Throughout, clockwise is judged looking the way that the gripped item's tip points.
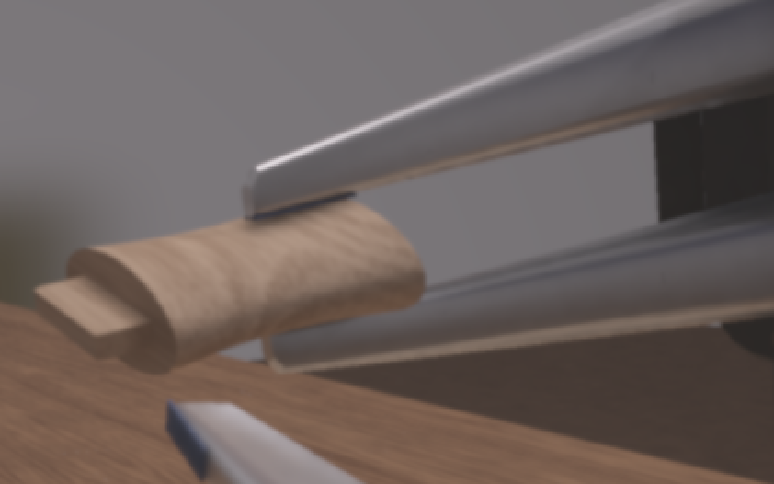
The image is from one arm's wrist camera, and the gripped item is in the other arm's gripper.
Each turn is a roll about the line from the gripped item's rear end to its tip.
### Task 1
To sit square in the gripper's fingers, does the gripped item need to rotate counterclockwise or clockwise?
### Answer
clockwise
